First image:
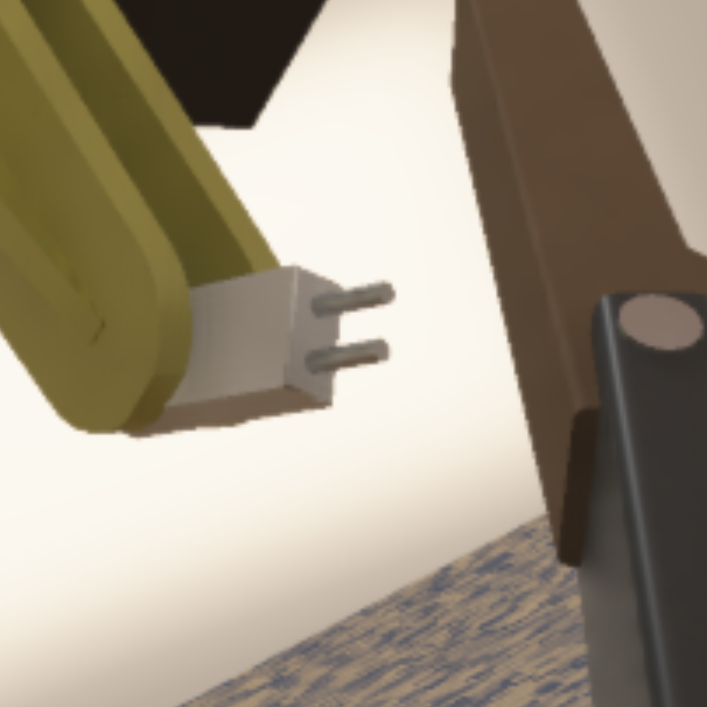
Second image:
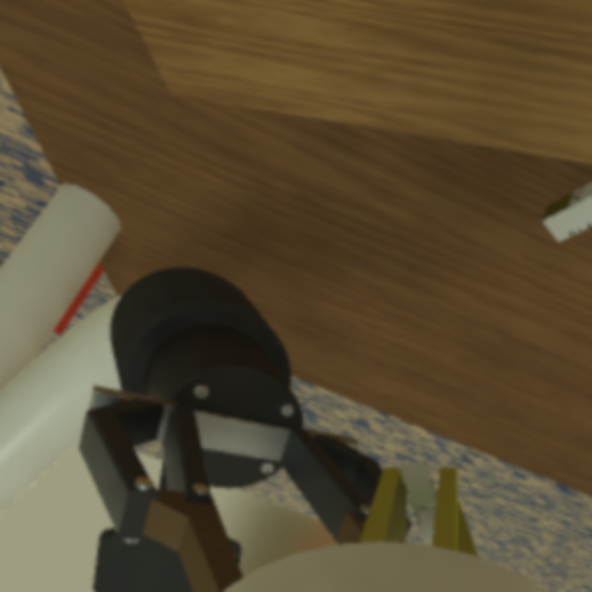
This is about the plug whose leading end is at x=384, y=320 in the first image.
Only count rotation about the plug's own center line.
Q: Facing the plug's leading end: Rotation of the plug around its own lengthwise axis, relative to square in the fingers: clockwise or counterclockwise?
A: Clockwise
